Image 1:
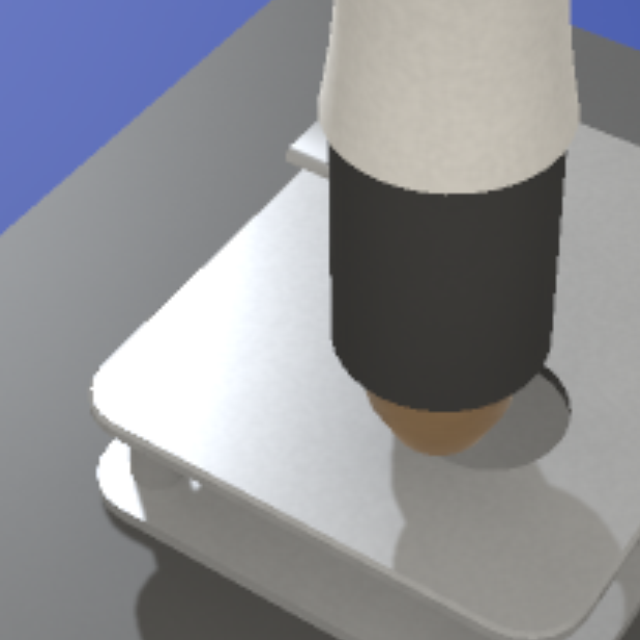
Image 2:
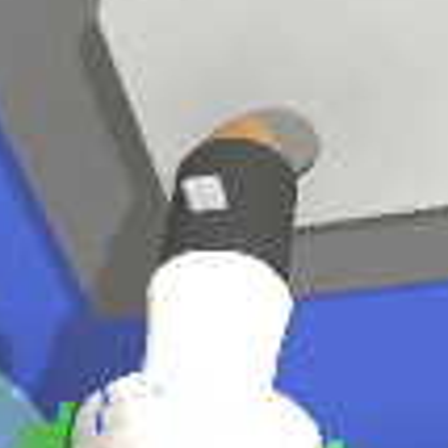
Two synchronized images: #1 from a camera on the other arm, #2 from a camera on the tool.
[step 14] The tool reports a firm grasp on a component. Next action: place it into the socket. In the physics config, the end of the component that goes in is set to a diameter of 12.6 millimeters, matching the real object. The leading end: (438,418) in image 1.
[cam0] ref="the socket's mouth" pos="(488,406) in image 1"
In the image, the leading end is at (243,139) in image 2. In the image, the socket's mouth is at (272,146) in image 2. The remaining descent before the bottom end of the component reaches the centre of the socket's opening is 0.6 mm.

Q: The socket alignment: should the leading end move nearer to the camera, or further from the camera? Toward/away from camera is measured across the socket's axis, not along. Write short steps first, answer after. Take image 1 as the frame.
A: Image 1: leading end at (438,418), socket at (488,406)
Image 2: leading end at (243,139), socket at (272,146)
Let g be the gap along the axis, d the offset away from image 1's camera, and s the offset to the right in image 1
s ≈ -4.3 mm
In image 1 it looks -1.3 mm out along the axis: 0.68 g + 0.74 d + 0.01 s = -1.3
In image 2 it looks -0.5 mm out along the axis: 0.63 g - 0.57 d + 0.52 s = -0.5
Solving: g = 0.7 mm, d = -2.3 mm
Final answer: Further

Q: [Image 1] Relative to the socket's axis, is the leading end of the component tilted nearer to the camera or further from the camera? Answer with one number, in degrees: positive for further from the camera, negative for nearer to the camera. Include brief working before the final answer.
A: Leading end at (438,418)
30 mm back along its center line: (446,152)
If it were straight, that would be at (446,152)
The difference has a component of 0.0 px further from the camera
At about 8.49 px/mm, that's 0.0 / 8.49 = 0.0 mm
Its tail end leans asin(0.0 / 30) = 0° that way
Final answer: 0
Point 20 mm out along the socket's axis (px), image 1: (497,236)
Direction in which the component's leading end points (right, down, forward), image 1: [0.00, 0.78, 0.63]
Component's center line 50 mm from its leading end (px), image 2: (205,389)
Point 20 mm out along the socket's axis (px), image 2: (261,236)
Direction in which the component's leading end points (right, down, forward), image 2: [0.16, -0.81, 0.56]
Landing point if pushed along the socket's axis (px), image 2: (243,136)
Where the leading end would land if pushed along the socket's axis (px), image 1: (438,423)

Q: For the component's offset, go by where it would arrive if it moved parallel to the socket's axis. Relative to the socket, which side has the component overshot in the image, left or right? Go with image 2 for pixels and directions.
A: Left

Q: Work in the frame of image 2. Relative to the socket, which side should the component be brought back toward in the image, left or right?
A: Right
